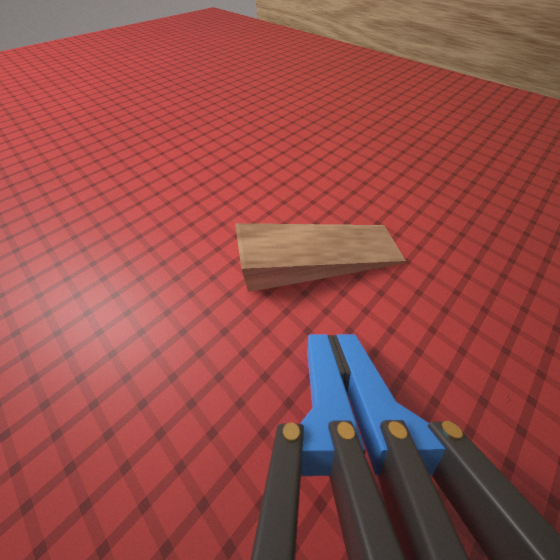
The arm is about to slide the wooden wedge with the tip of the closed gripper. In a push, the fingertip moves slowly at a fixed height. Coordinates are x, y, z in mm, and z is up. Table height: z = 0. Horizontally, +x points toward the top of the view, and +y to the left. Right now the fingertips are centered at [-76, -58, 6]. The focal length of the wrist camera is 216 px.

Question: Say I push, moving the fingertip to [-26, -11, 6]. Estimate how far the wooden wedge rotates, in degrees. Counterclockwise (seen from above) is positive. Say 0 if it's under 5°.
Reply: -24

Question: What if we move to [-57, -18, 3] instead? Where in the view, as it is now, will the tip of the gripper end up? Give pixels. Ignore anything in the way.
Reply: [252, 309]
